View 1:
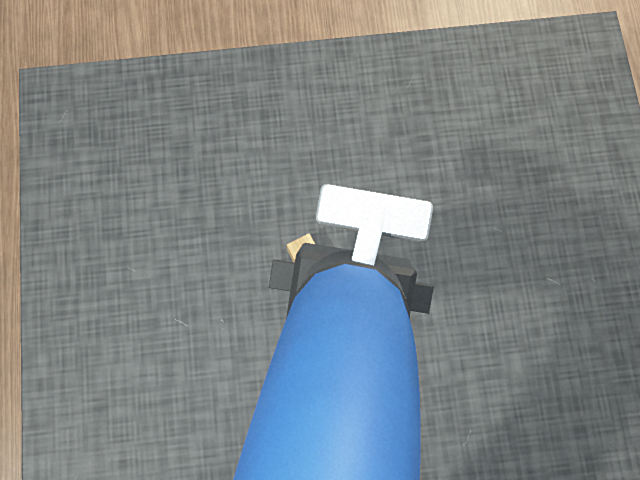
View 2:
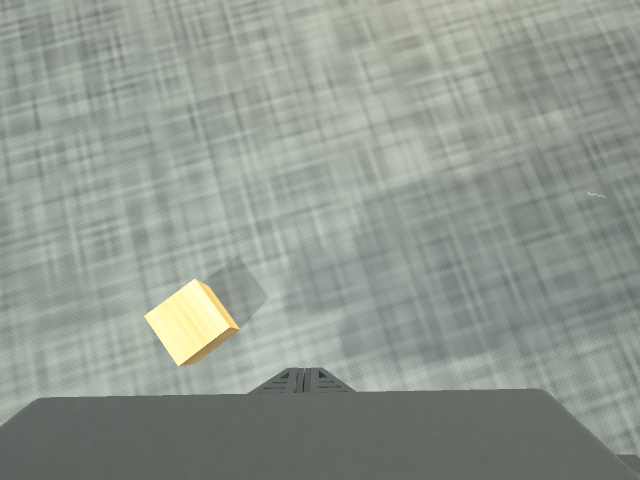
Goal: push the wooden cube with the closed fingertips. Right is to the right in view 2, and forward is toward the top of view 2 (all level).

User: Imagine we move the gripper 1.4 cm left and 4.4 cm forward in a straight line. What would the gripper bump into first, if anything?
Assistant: Nothing
